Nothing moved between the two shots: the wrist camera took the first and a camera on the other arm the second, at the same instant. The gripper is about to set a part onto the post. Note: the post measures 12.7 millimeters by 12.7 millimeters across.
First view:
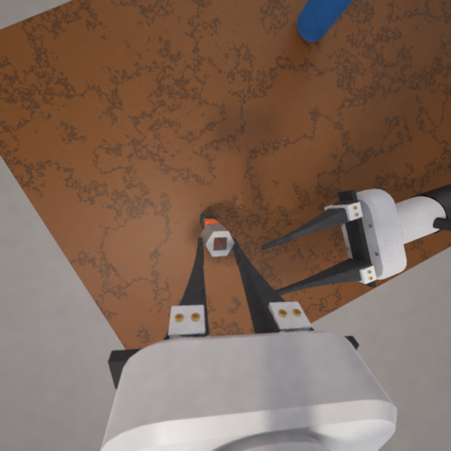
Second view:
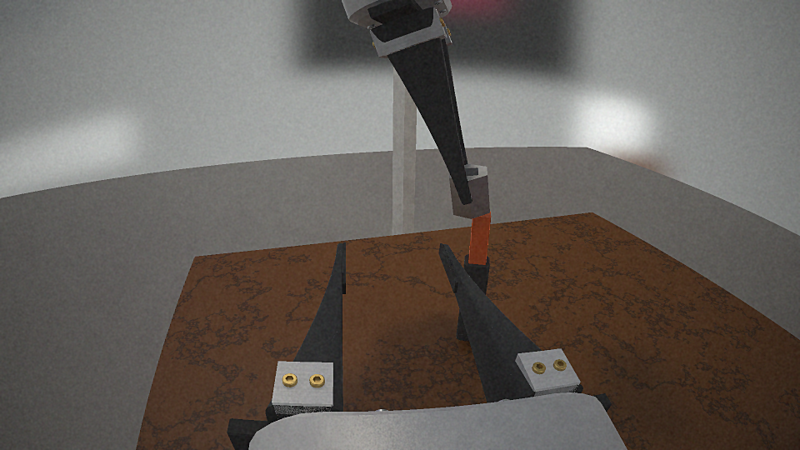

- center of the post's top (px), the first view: [212, 227]
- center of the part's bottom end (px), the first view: [213, 234]
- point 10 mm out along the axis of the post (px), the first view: [213, 228]
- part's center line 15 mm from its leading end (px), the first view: [216, 239]
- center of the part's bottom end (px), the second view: [471, 209]
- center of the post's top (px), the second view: [481, 213]
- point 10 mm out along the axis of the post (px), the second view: [483, 200]
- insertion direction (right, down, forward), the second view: [-0.01, 0.92, 0.38]
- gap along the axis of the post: 3 mm
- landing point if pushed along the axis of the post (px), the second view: [471, 213]
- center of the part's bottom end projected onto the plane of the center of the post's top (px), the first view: [212, 234]
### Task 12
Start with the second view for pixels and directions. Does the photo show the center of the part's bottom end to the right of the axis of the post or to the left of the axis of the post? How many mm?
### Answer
left, 7 mm
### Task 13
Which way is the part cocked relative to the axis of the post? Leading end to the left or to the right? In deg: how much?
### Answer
right, 8 degrees
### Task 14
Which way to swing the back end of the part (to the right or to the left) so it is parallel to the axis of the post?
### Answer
right
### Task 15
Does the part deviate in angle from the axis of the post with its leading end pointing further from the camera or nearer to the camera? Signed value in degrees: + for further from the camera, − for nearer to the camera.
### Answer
9
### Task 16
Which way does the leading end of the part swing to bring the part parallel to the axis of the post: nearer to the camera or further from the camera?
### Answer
nearer
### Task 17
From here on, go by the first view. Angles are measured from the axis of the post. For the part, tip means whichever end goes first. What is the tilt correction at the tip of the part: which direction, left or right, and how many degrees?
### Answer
Right, 8°
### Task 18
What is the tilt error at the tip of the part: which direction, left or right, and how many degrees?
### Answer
Left, 8°
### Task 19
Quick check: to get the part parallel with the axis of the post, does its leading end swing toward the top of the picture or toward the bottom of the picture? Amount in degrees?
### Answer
down, 9 degrees
